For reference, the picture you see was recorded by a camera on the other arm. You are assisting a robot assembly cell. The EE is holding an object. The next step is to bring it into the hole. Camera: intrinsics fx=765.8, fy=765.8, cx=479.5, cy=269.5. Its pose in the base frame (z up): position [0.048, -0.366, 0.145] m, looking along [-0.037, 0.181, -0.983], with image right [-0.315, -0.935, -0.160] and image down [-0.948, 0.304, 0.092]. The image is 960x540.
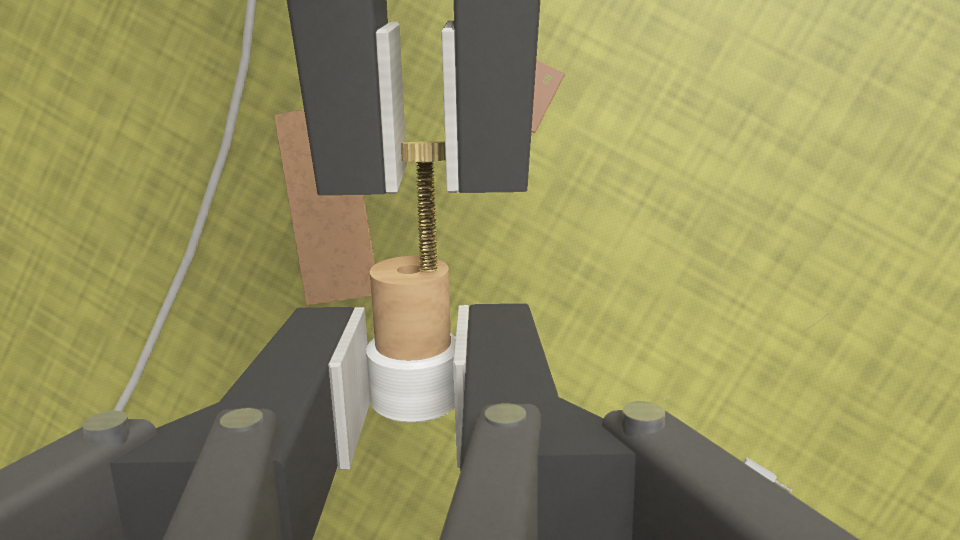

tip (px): [428, 270]
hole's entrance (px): [409, 269]
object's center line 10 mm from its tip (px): [426, 207]
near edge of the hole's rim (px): [409, 274]
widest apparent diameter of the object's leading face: 19 px
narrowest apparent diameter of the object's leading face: 4 px
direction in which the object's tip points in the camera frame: [0.02, 0.98, 0.20]

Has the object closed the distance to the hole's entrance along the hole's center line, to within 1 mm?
yes
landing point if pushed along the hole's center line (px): [428, 272]

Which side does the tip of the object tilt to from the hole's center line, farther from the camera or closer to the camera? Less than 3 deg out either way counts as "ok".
closer

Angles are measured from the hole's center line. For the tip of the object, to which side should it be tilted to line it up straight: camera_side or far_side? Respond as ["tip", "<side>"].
["tip", "far_side"]

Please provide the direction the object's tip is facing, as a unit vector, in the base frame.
[-0.94, 0.32, -0.11]

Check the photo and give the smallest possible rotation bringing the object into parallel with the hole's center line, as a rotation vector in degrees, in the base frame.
[-3, -9, -2]

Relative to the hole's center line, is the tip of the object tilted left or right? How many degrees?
1 deg left

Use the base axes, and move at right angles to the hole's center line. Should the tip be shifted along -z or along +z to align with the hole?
-z

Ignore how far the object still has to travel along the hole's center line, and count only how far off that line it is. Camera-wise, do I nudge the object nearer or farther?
farther

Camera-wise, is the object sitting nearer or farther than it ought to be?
nearer
